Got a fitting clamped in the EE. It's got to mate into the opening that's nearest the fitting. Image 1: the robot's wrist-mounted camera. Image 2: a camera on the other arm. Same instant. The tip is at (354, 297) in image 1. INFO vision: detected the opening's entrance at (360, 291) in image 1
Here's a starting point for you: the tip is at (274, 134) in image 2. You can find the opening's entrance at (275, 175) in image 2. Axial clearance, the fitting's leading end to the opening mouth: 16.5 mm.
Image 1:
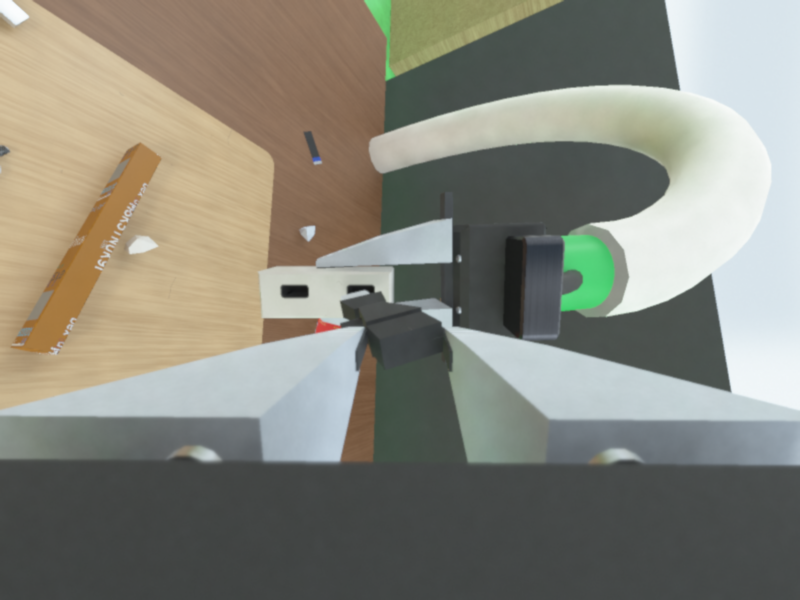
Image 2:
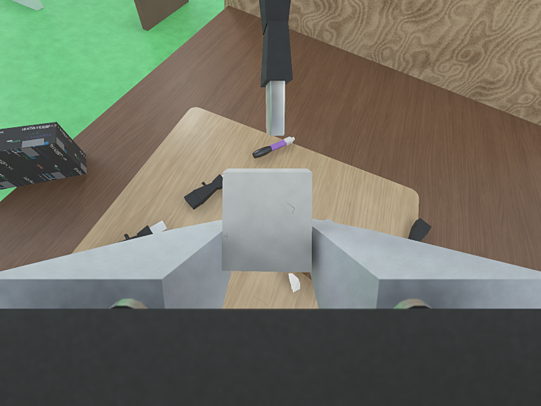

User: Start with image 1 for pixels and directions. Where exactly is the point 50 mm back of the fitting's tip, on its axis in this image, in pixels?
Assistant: (382, 320)
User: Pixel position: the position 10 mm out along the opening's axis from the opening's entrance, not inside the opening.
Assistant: (358, 294)
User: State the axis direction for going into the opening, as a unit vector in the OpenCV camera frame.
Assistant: [0.01, -0.20, 0.98]
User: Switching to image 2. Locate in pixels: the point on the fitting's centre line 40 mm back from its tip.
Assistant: (274, 10)
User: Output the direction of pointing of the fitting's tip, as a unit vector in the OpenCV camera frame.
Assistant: [0.01, 0.94, 0.35]
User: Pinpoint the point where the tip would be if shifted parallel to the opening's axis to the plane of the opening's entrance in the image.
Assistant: (274, 176)
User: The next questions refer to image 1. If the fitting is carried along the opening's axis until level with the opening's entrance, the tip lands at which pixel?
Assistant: (358, 292)
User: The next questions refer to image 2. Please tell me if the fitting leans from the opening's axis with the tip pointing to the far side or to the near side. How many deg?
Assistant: far side, 21.3°
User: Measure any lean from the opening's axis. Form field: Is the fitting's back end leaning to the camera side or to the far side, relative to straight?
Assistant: The back end leans 21.3° to the camera side.
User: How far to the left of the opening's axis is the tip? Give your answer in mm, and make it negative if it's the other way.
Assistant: 0.4
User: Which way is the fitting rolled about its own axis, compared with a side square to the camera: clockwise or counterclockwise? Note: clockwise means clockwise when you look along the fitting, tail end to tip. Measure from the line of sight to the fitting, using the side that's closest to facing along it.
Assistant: counterclockwise
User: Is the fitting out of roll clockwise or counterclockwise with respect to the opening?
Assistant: counterclockwise
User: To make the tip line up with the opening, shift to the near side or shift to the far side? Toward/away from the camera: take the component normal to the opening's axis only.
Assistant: near side
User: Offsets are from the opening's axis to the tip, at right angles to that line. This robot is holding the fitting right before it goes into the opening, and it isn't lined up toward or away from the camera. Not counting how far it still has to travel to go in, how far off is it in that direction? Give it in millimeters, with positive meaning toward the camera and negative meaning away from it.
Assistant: -1.6 mm
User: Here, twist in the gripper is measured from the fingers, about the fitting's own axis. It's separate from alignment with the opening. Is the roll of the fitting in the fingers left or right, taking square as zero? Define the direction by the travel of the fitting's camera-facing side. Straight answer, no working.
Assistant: right
